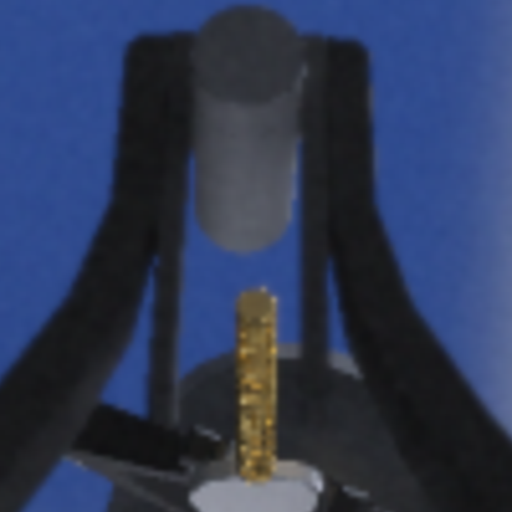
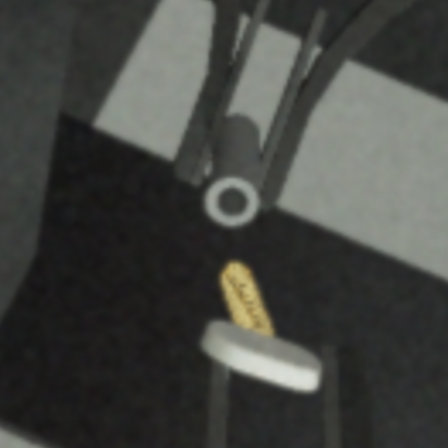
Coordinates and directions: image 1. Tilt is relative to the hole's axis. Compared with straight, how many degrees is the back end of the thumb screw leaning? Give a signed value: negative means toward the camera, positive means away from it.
-15°
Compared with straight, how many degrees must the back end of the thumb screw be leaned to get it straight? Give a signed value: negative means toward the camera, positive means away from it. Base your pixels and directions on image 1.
+15°
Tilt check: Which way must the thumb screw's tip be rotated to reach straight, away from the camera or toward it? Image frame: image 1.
The tip must be rotated 15° toward the camera.
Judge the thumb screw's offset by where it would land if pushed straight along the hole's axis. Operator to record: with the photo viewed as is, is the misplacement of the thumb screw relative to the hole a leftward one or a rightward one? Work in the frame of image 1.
Rightward
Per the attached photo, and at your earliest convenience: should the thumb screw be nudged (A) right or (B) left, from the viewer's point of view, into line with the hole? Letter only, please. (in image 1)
B
